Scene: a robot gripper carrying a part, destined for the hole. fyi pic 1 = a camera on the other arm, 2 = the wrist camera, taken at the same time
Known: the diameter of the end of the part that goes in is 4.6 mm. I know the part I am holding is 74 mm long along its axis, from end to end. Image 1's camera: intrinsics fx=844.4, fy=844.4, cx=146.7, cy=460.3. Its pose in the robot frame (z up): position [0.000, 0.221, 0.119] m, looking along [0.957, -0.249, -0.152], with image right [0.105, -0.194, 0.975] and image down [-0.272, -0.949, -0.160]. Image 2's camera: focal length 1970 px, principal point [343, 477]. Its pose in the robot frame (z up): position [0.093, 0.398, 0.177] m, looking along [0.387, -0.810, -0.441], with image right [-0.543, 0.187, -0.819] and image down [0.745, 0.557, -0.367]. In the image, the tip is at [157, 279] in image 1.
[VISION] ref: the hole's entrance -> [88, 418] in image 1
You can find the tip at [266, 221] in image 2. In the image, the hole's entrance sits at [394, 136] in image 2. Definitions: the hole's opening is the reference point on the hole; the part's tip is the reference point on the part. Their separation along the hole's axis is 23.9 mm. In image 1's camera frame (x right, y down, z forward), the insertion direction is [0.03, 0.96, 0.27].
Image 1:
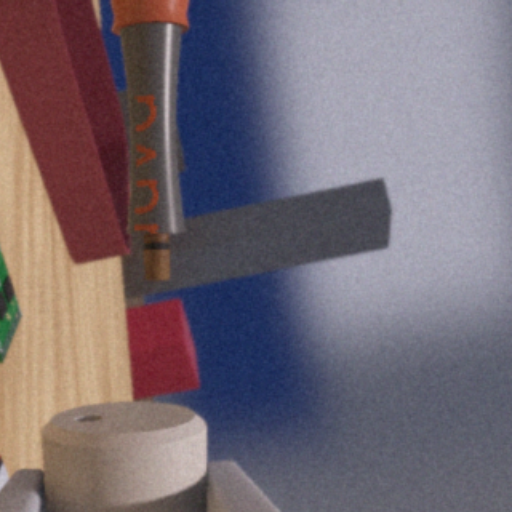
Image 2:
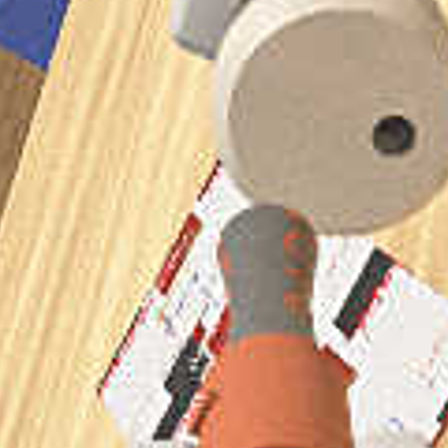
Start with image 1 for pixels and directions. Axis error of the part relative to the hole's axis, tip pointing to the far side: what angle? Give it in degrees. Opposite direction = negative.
0
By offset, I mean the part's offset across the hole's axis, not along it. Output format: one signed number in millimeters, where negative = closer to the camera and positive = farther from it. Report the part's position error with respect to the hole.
7
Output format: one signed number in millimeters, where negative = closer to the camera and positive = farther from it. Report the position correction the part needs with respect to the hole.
-7
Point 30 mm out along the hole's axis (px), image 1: [80, 248]
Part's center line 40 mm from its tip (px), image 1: [150, 39]
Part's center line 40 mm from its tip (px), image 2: [273, 393]
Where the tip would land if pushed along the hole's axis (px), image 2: [263, 144]
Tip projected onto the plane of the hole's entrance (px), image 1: [160, 407]
